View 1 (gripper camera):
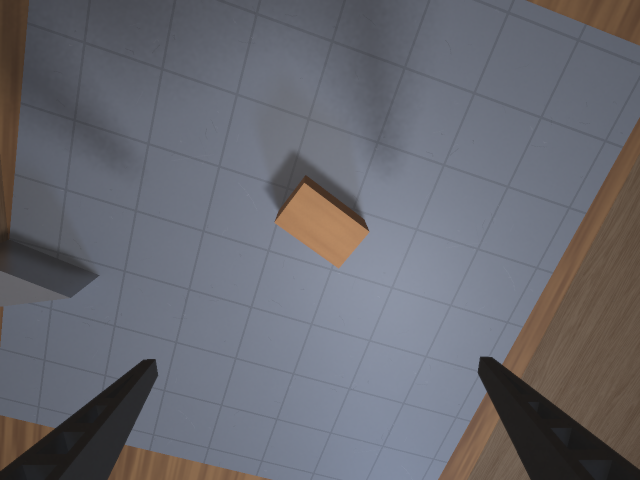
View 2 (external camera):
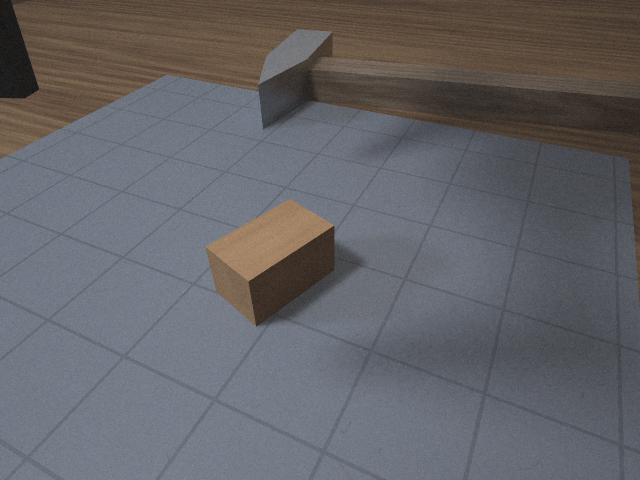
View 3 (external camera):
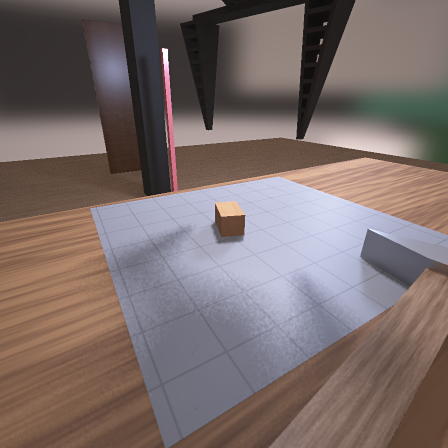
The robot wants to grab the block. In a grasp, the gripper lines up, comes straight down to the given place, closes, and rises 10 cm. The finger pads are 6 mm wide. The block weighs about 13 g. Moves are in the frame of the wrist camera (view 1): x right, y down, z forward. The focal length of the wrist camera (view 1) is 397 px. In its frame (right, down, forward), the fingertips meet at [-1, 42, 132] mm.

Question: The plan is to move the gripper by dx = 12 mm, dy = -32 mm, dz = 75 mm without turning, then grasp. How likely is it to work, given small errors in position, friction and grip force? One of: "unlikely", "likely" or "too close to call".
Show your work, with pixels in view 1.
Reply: Open fingertips: [240, 259] and [444, 258]
Their height above the table: 15 mm
Way in: clear.
The fingers overlap it by 8 mm from their tips.
They only catch its edge, so the first finger pushes it aside.
Answer: unlikely
